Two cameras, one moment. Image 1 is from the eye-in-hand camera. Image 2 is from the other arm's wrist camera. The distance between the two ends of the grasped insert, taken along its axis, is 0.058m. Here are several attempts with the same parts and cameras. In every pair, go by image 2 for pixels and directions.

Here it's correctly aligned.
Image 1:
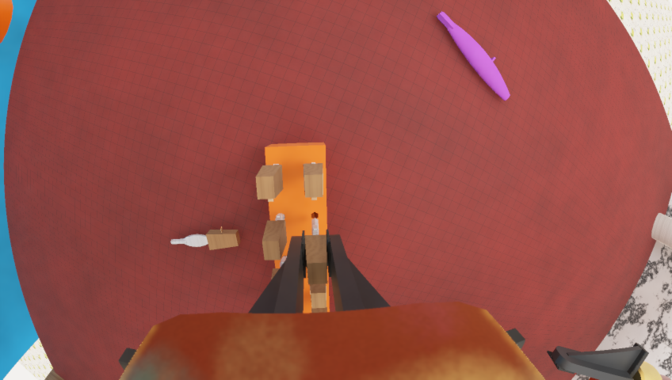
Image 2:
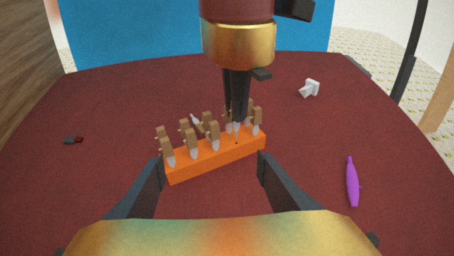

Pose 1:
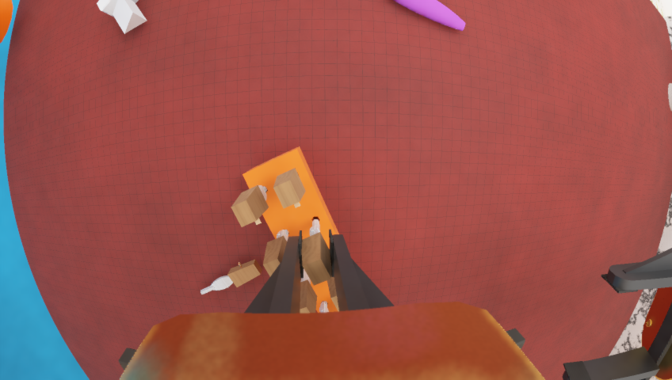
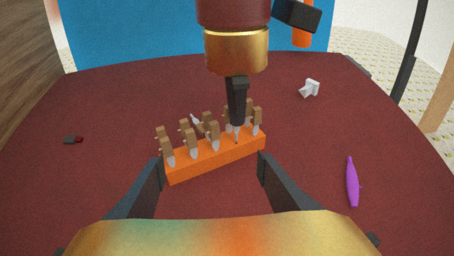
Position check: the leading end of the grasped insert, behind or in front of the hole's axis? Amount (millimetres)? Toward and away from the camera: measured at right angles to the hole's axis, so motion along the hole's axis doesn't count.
In front, 0.1 mm
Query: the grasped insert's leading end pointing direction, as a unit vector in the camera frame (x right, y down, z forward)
[0.02, 0.76, 0.65]

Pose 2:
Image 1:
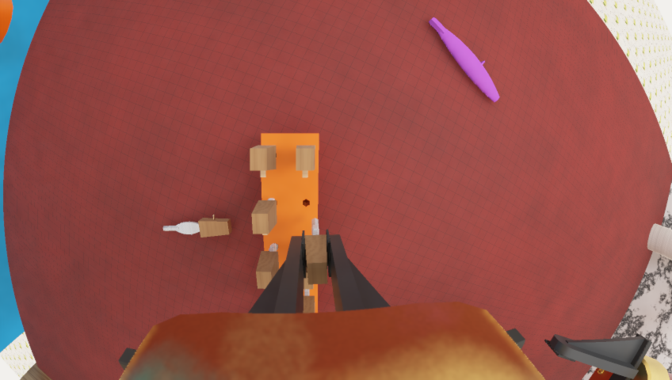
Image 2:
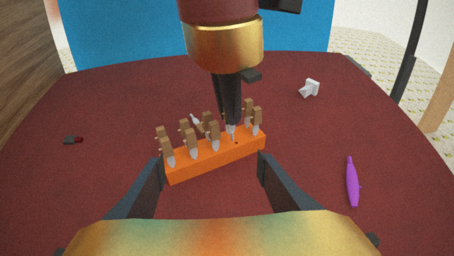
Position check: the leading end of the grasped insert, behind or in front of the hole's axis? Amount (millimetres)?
In front, 8.6 mm
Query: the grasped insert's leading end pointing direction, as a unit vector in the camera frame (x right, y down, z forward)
[0.09, 0.73, 0.67]

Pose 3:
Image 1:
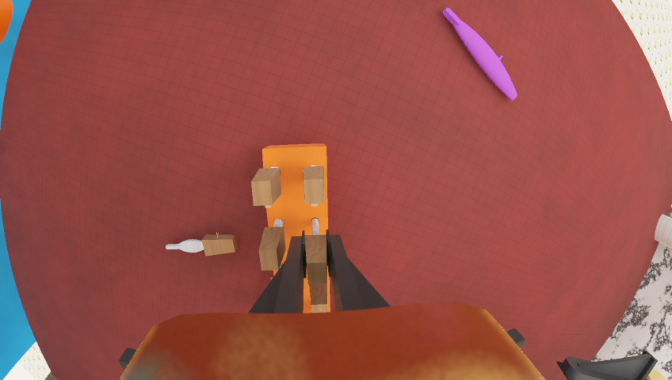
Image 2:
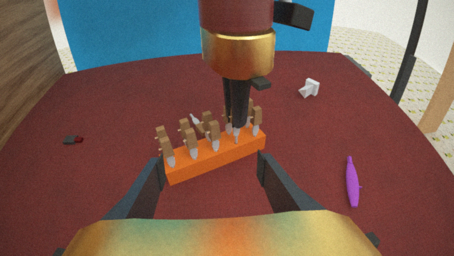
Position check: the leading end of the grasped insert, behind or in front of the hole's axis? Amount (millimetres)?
0.0 mm
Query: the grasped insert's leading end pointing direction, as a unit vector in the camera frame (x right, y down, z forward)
[0.02, 0.76, 0.65]
